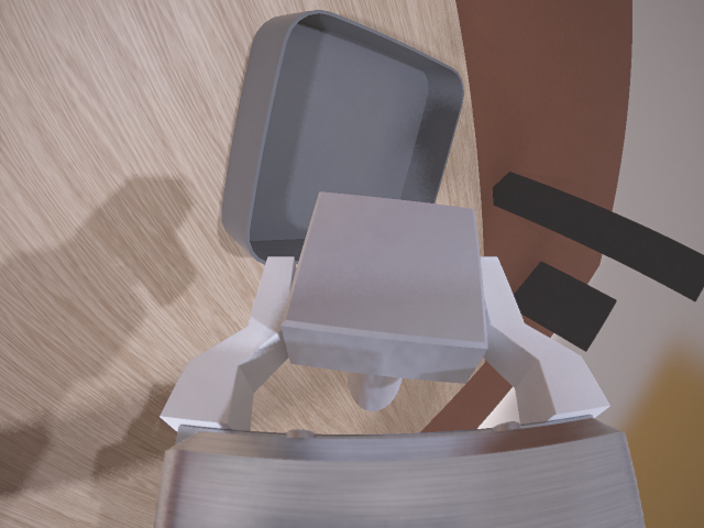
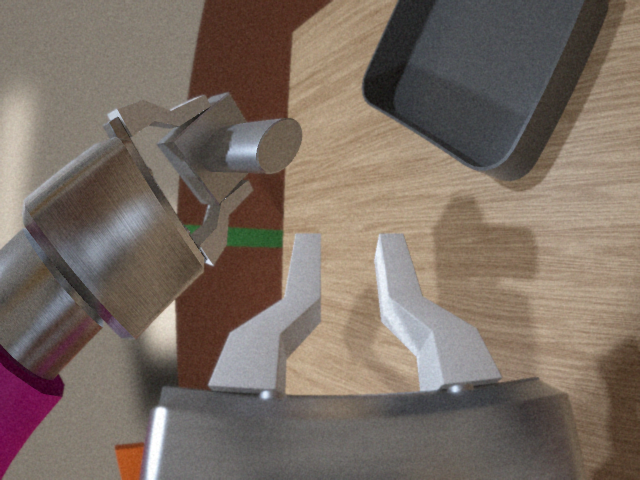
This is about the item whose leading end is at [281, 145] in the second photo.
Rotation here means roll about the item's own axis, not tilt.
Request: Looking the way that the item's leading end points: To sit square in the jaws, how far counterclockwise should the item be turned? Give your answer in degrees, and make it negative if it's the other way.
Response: 8
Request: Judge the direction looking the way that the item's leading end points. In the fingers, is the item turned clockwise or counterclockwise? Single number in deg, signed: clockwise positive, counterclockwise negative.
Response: 8
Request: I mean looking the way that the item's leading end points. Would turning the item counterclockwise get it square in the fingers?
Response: yes
